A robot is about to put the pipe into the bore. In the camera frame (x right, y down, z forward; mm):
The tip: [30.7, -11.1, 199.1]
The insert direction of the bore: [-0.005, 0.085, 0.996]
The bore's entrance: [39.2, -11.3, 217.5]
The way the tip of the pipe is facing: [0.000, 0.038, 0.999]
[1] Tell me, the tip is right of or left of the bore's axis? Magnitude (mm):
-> 8.6 mm left
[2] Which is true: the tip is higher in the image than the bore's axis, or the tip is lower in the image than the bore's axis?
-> lower
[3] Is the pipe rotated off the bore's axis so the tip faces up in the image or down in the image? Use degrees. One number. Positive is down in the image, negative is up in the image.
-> -3
